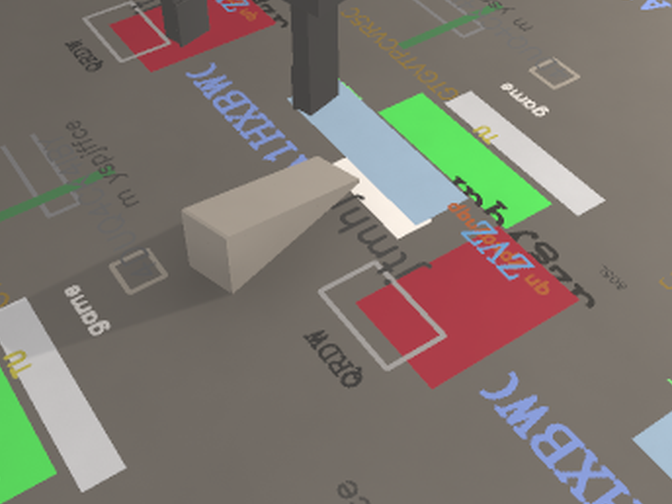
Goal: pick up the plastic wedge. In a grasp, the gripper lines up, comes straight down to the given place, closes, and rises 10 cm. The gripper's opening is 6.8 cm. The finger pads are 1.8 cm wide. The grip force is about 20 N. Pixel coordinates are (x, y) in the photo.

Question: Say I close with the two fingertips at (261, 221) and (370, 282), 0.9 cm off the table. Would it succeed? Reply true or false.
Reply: false
